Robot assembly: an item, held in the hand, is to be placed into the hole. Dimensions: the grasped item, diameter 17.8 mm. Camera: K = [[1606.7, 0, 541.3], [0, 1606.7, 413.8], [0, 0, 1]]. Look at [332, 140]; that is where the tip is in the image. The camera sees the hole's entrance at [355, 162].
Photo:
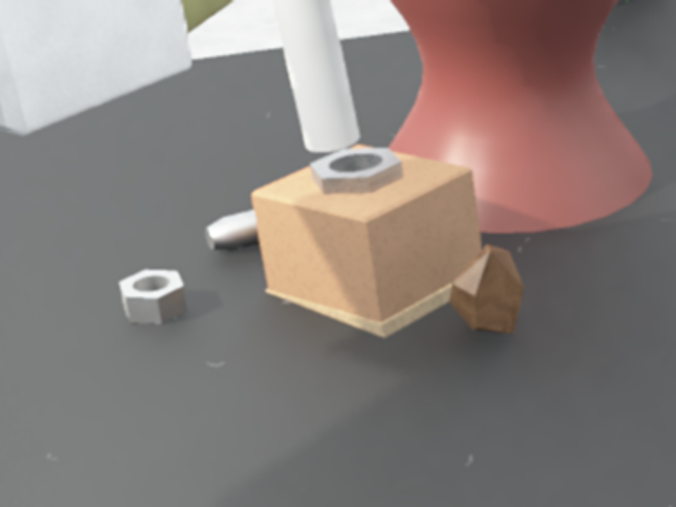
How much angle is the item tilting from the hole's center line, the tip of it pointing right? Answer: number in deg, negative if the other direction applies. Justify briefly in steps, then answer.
Tip at [332, 140]
30 mm back along its center line: [313, 53]
If it were straight, that would be at [318, 51]
The difference has a component of 5.5 px left
At about 3.14 px/mm, that's 5.5 / 3.14 = 1.8 mm
Its tail end leans asin(1.8 / 30) = 3° that way, so its tip points right
Answer: 3
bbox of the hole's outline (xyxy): [328, 153, 382, 172]
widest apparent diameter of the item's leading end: 54 px
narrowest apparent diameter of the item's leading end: 20 px
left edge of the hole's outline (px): [328, 166]
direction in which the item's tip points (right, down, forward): [0.14, 0.84, 0.52]
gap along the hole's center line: 9.5 mm
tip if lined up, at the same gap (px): [351, 135]
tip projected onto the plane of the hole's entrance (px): [337, 168]
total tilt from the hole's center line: 4°
